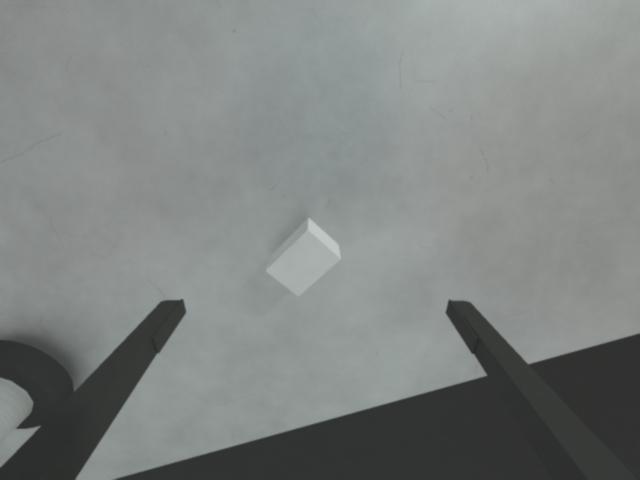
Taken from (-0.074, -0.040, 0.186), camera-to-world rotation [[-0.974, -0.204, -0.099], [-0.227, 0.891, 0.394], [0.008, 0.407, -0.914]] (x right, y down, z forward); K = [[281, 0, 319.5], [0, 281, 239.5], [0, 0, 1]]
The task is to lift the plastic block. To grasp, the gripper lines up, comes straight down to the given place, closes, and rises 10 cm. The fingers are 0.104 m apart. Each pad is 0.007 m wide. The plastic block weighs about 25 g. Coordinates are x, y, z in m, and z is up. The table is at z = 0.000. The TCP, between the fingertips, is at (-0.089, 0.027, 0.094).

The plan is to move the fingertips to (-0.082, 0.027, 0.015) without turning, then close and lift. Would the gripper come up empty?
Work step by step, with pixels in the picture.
Open fingertips: (227, 227) and (386, 228)
Their height above the table: 0.015 m
Way in: clear.
The fingers overlap it by 0.007 m from their tips.
They only catch its edge, so the first finger pushes it aside.
Answer: Yes
